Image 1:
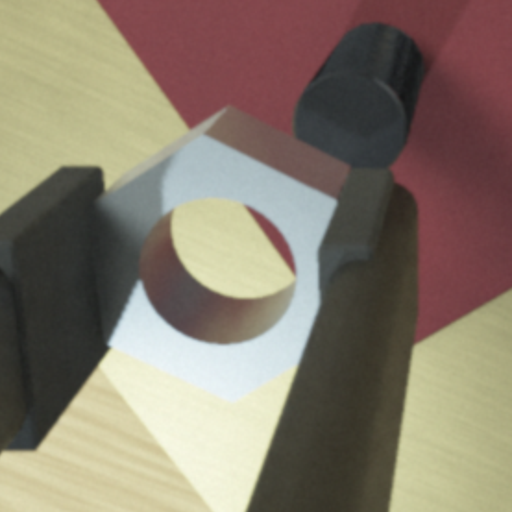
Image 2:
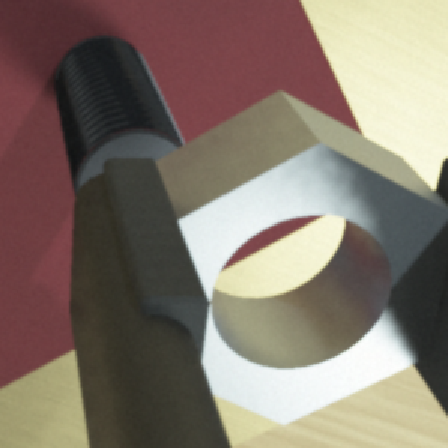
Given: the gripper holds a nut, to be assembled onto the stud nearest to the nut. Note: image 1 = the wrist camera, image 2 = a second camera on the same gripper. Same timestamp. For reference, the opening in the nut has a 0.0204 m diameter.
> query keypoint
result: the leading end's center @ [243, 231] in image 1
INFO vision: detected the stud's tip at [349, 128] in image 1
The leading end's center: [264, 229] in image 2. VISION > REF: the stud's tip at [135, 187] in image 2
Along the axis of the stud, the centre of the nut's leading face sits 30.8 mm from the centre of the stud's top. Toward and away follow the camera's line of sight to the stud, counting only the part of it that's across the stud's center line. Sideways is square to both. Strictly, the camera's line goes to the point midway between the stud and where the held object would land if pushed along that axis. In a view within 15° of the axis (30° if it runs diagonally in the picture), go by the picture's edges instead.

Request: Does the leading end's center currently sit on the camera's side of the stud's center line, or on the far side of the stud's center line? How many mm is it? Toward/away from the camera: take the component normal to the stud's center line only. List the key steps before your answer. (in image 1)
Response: Image 1: leading end at [243, 231], stud at [349, 128]
Image 2: leading end at [264, 229], stud at [135, 187]
Let g be the gap along the axis, d the offset away from image 1's camera, and s the offset to the right in image 1
s ≈ -6.5 mm
In image 1 it looks 19.9 mm out along the axis: 0.26 g + 0.96 d + 0.06 s = 19.9
In image 2 it looks 10.3 mm out along the axis: 0.43 g - 0.58 d - 0.69 s = 10.3
Solving: g = 30.8 mm, d = 12.8 mm
Answer: Far side, 12.8 mm

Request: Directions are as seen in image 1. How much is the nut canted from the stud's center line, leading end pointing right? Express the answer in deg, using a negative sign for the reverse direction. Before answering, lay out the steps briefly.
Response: Leading end at [243, 231]
10 mm back along its center line: [229, 254]
If it were straight, that would be at [228, 254]
The difference has a component of 0.4 px right
At about 7.5 px/mm, that's 0.4 / 7.5 = 0.1 mm
Its tail end leans asin(0.1 / 10) = 1° that way, so its leading end points left
Answer: -1

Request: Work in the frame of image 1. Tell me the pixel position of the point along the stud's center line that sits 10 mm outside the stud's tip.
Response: [342, 143]

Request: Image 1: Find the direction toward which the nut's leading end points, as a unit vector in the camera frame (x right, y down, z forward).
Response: [0.00, -0.30, 0.95]

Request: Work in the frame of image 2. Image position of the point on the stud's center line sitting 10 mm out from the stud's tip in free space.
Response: [144, 214]

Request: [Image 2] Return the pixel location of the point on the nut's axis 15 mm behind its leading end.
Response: [295, 287]

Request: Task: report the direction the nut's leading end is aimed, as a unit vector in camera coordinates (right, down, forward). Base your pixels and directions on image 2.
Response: [-0.01, -0.52, 0.85]

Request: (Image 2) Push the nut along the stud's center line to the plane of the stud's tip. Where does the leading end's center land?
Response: [215, 140]

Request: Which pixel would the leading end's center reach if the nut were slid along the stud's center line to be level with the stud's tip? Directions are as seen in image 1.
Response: [279, 173]

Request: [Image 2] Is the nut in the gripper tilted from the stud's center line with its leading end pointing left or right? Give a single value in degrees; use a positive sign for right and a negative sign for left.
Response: 0

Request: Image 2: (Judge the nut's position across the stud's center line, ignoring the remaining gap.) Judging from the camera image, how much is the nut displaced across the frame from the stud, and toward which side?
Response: 14.2 mm toward the right
